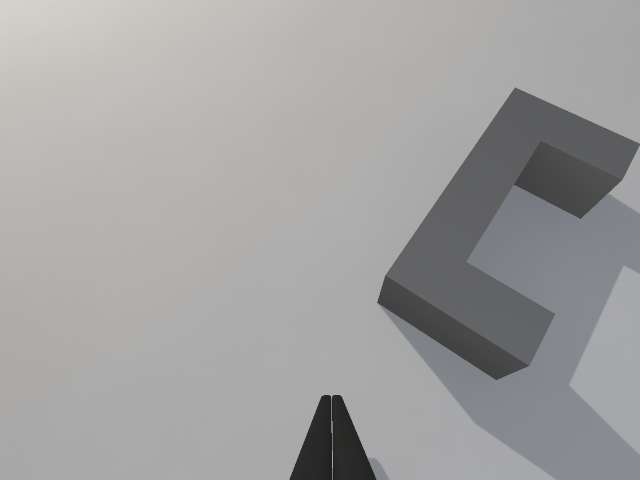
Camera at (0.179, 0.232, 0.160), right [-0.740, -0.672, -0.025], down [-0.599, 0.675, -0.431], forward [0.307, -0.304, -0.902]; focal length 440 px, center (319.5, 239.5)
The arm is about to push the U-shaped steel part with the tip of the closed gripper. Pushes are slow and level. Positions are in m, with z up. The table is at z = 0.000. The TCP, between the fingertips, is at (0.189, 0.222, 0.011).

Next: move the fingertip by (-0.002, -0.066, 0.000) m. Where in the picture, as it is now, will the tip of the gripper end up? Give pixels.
(457, 261)

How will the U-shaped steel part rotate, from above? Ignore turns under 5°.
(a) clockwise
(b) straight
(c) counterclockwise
b
